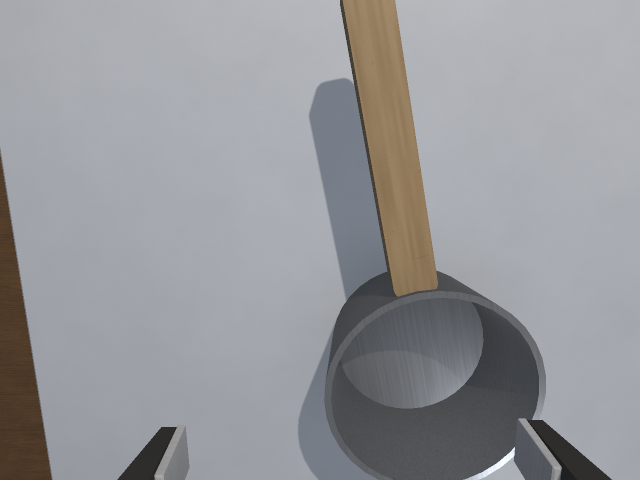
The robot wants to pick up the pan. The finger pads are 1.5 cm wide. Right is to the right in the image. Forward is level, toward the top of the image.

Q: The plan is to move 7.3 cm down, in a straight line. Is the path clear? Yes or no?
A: Yes

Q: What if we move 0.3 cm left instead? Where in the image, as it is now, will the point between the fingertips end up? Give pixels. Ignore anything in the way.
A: [342, 442]
